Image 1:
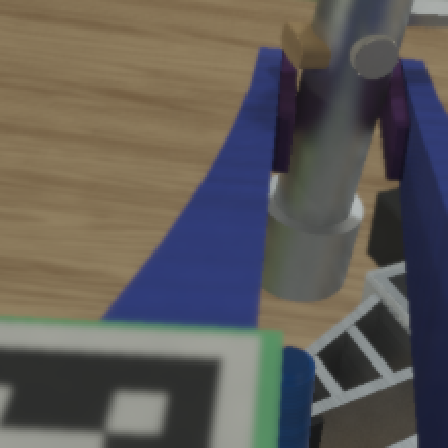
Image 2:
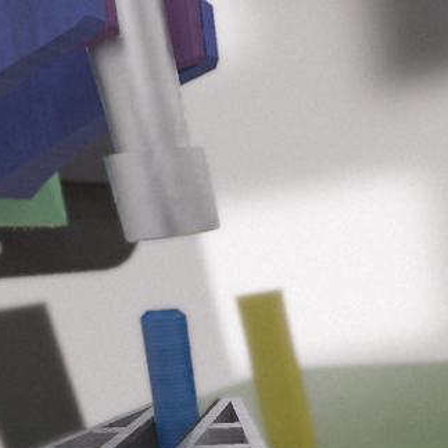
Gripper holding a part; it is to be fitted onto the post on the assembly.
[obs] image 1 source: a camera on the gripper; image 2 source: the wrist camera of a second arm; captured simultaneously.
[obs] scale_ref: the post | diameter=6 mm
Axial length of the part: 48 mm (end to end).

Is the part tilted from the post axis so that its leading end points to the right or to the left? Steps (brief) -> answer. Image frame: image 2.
Leading end at [175, 235]
20 mm back along its center line: [129, 44]
If it were straight, that would be at [151, 49]
The difference has a component of 22.0 px to the left
At about 9.71 px/mm, that's 22.0 / 9.71 = 2.3 mm
Its rear end leans asin(2.3 / 20) = 7° that way, so its leading end points to the right
Final answer: right

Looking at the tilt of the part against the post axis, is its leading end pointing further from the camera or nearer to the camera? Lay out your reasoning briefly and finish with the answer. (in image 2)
If it were straight, the part would be seen about 92° from end-on
It's seen about 87° from end-on
Its rear end leans 92 - 87 = 5° nearer to the camera, so its leading end points further from the camera
Final answer: further

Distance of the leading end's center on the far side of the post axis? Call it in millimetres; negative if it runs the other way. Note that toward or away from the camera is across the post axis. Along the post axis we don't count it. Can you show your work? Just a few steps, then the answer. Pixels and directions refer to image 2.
Image 2: leading end at [175, 235], post at [162, 308]
Image 1: leading end at [295, 268], post at [289, 359]
Let g be the gap along the axis, d the offset away from image 2's camera, and s the offset to the right in image 2
s ≈ 2.7 mm
In image 2 it looks 8.8 mm out along the axis: 1.0 g + 0.08 d = 8.8
In image 1 it looks -0.2 mm across the axis (right is positive): -0.62 d - 0.79 s = -0.2
Solving: g = 9.0 mm, d = -3.1 mm
Final answer: -3.1
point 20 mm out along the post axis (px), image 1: [301, 210]
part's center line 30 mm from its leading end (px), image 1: [356, 33]
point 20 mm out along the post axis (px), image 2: [139, 142]
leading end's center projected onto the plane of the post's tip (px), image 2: [184, 309]
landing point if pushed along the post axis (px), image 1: [290, 332]
